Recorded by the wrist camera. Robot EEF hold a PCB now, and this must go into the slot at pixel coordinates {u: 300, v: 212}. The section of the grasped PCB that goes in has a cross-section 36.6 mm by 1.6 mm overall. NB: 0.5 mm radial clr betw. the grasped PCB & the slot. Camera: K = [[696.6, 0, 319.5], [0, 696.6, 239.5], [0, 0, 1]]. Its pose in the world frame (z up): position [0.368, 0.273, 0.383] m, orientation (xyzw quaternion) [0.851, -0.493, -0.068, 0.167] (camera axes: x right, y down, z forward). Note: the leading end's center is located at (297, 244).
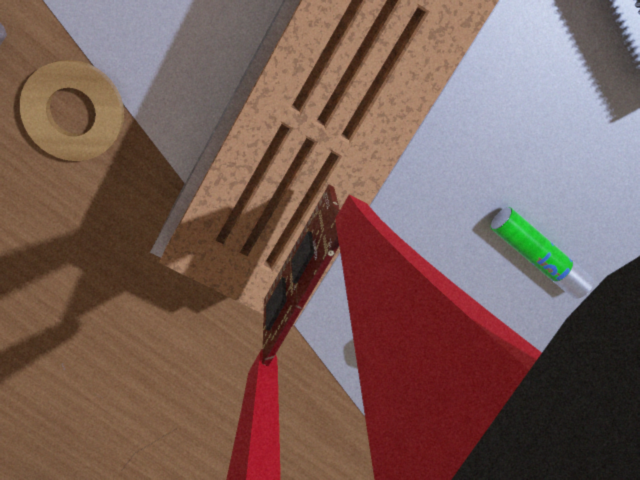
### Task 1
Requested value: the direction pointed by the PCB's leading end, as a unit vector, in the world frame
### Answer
[0.04, 0.04, -1.00]
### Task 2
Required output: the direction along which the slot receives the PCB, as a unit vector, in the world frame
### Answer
[0.00, 0.00, -1.00]
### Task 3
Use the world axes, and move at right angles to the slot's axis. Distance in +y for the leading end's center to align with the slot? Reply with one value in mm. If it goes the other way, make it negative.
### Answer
+2
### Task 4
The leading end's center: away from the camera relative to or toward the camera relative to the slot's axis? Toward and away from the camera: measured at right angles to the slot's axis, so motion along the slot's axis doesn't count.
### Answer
Away
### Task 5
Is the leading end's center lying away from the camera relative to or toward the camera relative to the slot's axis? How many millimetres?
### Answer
Away, 5 mm
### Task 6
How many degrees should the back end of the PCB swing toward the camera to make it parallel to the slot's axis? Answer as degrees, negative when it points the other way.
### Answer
+3
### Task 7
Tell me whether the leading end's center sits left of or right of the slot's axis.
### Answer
Left
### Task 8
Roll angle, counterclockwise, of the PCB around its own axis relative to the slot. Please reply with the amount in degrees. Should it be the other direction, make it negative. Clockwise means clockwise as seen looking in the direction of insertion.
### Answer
+2
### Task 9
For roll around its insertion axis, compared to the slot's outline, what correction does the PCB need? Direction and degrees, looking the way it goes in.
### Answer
Clockwise 2°
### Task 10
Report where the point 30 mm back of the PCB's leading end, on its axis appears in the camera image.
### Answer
(302, 298)
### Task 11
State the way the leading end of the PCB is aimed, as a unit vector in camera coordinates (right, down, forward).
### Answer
[-0.06, -0.40, 0.92]
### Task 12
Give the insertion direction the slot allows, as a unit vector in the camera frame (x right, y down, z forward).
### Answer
[-0.05, -0.35, 0.94]
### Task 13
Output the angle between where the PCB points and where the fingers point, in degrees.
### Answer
3°
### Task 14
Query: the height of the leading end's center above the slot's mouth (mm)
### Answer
12 mm
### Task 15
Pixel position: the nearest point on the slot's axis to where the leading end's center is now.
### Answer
(301, 227)
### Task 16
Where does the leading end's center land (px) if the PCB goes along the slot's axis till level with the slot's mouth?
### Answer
(297, 229)
